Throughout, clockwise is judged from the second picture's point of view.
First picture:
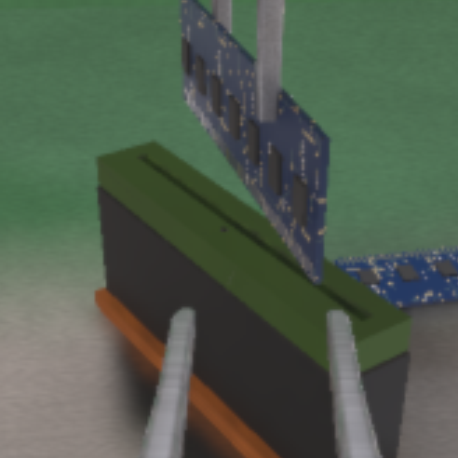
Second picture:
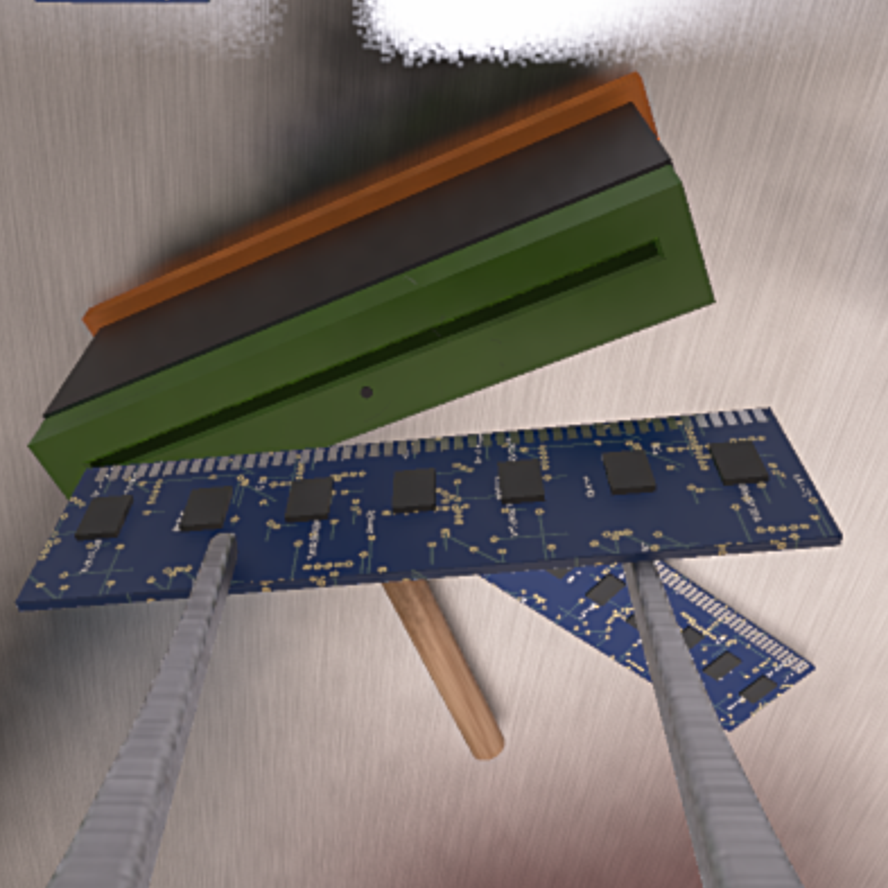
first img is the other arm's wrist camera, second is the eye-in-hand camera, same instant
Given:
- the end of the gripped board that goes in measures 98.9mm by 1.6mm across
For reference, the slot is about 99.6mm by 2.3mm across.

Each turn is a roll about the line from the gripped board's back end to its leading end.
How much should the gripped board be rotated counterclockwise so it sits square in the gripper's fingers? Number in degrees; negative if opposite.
-6
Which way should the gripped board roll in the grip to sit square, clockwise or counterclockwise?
clockwise
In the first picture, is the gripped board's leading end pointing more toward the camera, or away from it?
away
